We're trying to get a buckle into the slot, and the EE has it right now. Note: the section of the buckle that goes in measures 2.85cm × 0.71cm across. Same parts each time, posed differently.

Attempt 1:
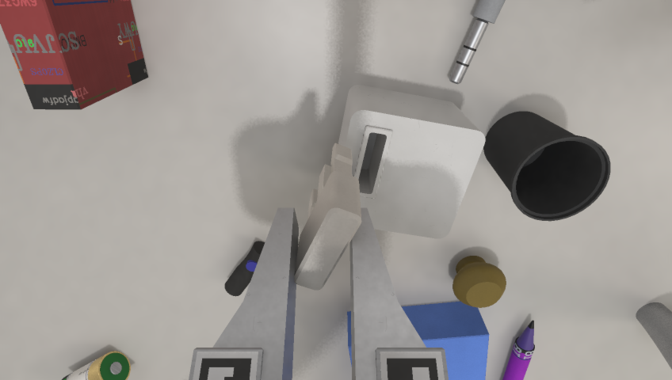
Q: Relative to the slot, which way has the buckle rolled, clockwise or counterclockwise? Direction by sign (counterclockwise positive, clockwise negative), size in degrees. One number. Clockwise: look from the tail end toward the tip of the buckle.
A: -13

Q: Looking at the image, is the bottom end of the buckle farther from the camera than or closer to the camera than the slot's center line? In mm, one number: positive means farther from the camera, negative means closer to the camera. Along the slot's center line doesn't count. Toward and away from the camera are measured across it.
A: -4

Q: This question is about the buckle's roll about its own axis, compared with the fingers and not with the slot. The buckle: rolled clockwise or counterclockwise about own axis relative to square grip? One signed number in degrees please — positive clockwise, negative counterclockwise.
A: 24

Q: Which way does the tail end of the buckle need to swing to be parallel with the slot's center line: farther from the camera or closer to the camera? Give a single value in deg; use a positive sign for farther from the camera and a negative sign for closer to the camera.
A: -4

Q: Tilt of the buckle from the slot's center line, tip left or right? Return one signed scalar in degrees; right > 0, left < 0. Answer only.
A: 1
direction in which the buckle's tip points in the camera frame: [0.02, -0.53, 0.85]

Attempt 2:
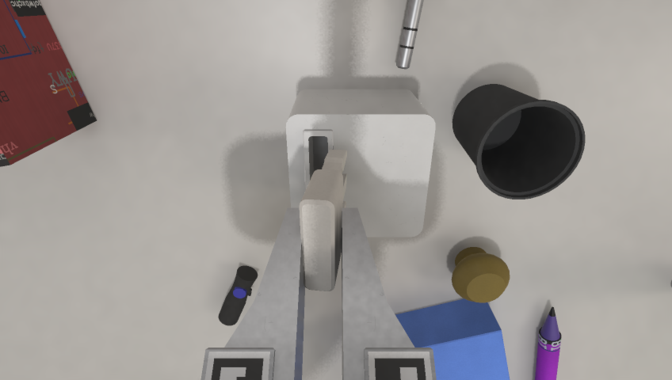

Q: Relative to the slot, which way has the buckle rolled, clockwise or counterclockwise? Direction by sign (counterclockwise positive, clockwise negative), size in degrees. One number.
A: 0

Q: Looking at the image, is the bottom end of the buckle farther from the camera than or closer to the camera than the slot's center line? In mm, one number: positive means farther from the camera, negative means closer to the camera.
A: 3

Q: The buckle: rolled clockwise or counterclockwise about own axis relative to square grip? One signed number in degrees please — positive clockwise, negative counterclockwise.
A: 0

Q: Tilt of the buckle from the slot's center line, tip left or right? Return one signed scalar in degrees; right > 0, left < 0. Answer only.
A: 7
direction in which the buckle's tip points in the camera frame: [0.13, -0.45, 0.88]

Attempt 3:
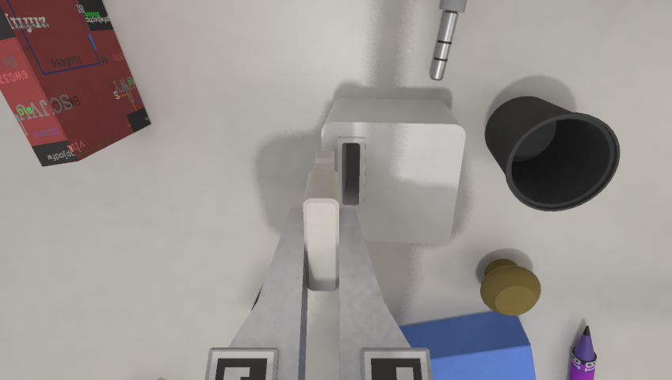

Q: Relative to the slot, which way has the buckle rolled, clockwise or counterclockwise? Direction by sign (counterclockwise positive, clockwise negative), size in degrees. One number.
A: 0

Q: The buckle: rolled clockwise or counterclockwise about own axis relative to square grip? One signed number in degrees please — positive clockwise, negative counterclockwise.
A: 0

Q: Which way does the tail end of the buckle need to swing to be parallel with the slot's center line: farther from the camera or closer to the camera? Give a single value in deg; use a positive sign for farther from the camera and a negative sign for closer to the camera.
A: 1

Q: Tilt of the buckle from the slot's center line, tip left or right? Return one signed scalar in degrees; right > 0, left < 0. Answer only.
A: -5
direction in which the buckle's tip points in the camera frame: [0.00, -0.43, 0.90]

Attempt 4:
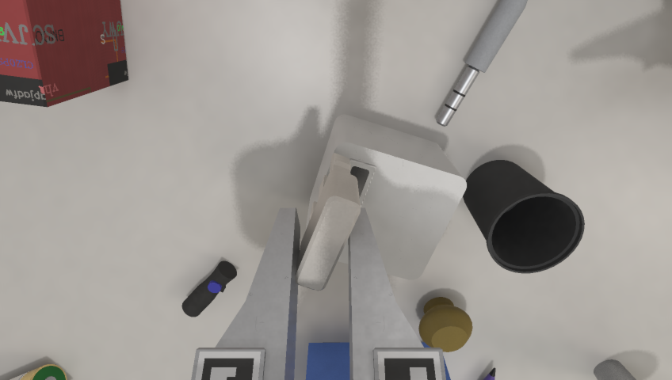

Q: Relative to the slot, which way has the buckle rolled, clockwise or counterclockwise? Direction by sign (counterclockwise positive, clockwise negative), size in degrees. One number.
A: -4

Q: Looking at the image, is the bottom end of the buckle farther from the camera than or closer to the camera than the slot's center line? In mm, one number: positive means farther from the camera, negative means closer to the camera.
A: -8

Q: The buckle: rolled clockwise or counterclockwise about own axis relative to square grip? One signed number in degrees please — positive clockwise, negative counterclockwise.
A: 21

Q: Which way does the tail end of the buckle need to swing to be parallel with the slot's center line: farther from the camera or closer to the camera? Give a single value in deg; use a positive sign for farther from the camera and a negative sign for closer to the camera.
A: 2

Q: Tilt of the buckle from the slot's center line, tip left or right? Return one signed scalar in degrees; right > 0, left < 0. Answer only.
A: 1
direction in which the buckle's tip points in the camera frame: [0.01, -0.40, 0.92]
